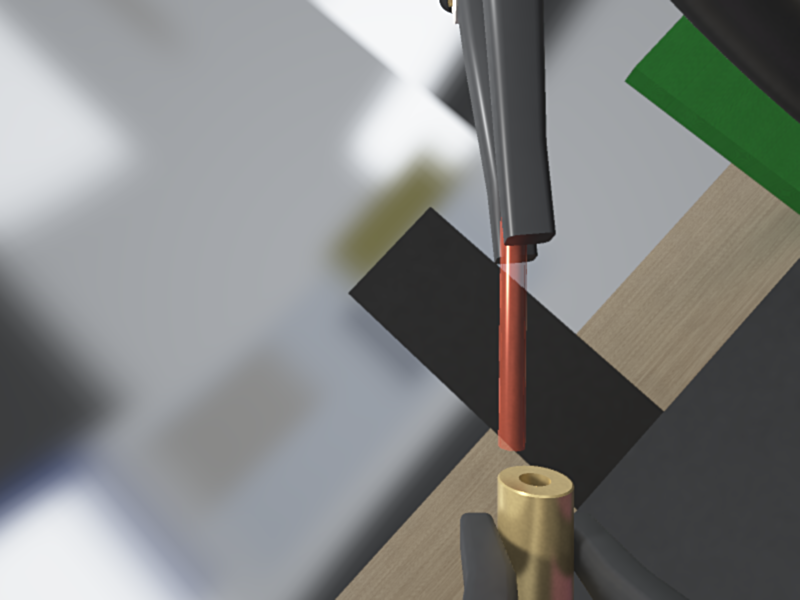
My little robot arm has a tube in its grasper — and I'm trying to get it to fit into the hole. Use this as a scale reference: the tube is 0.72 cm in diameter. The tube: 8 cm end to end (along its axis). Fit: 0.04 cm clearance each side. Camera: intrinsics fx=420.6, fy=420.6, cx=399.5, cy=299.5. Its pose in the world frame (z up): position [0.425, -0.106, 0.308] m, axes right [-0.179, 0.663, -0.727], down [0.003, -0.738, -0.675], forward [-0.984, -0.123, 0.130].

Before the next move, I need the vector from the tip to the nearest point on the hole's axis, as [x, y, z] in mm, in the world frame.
[7.8, 3.5, -3.8]
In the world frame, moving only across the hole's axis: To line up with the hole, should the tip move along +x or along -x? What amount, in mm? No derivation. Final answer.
+x, 7.8 mm
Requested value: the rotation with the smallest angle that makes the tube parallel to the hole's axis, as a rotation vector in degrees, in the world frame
[1, 1, -1]
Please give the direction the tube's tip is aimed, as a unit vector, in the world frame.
[0.02, -0.74, -0.67]
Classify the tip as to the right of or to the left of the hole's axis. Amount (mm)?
left, 5.9 mm
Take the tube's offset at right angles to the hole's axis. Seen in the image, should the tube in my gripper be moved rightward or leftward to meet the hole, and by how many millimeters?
Rightward, 5.9 mm
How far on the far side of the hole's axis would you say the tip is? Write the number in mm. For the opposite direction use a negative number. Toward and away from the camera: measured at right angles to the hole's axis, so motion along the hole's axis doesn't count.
7.2
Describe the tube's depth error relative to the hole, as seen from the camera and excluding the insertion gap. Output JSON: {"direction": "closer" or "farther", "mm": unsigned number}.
{"direction": "farther", "mm": 7.2}
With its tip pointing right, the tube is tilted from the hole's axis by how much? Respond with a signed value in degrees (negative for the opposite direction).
0
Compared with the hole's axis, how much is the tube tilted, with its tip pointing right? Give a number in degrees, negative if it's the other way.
0
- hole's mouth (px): (534, 479)
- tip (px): (511, 446)
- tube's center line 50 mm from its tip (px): (513, 268)
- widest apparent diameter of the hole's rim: 33 px
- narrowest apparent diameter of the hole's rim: 13 px
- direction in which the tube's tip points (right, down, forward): [-0.01, 1.00, -0.01]
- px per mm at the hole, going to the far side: 1.6
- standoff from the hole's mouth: 5.5 mm
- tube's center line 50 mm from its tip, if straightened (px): (511, 268)
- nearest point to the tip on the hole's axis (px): (534, 458)
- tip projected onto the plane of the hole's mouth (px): (511, 466)
